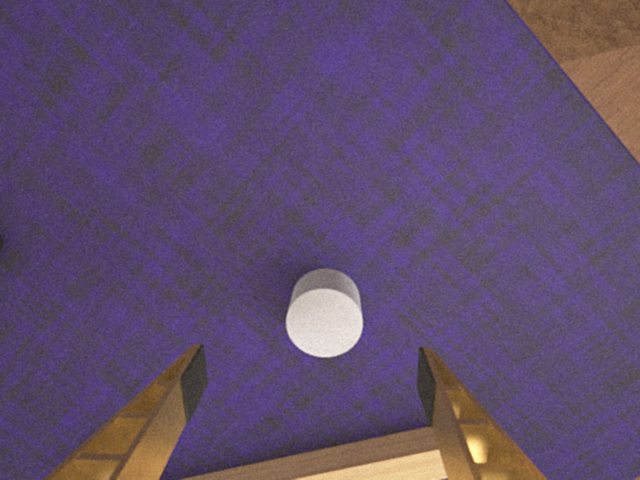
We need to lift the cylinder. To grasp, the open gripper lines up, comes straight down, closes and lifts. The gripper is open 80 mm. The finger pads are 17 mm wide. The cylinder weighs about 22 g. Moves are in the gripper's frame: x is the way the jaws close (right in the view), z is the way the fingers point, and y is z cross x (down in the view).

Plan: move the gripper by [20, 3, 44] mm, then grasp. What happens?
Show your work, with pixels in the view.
Open fingertips: [276, 315] and [441, 316]
Their height above the table: 14 mm
Way in: clear.
The fingers overlap it by 11 mm from their tips.
Width at the pads: 35 mm
Once gripped, the pads press on it head-on.
Weight: about 22 g
Center of mass: [325, 311], 2 mm horizontally from the middle of where it's gripped
The pads can hold that.
Answer: It's held firmly, and lifts cleanly.

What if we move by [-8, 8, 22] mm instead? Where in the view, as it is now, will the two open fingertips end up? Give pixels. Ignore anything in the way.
[206, 349] and [387, 351]

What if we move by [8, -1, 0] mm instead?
[226, 362] and [438, 365]
